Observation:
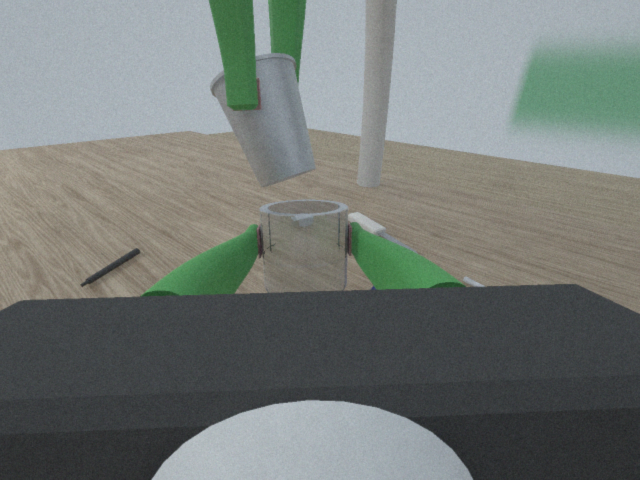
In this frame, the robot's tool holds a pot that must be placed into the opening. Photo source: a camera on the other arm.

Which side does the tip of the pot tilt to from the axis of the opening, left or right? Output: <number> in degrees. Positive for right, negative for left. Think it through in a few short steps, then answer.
Tip at [288, 178]
50 mm back along its center line: [261, 99]
If it were straight, that would be at [285, 92]
The difference has a component of 25.3 px left
At about 1.67 px/mm, that's 25.3 / 1.67 = 15.1 mm
Its rear end leans asin(15.1 / 50) = 18° that way, so its tip points right
Answer: 18
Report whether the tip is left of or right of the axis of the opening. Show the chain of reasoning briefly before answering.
Tip at [288, 178], opening at [303, 206]
Gap along the axis ≈ 14.0 mm
Pushed straight in, it lands at [289, 199]
Its miss has a component of 14.2 px left
Scale that way ≈ 1.63 px/mm
Offset = 14.2 / 1.63 = 8.7 mm
Answer: Left
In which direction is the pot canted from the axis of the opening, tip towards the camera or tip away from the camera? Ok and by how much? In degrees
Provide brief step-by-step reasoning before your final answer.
If it were straight, the pot would be seen about 85° from end-on
It's seen about 93° from end-on
Its rear end leans 93 - 85 = 8° away from the camera, so its tip points towards the camera
Answer: Towards, 8 deg
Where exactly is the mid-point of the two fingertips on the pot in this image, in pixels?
[267, 114]
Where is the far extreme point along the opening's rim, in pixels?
[302, 200]
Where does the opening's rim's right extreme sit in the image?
[339, 205]
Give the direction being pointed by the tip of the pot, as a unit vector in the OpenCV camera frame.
[0.32, 0.93, 0.17]
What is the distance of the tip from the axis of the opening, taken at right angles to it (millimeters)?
26.9 mm
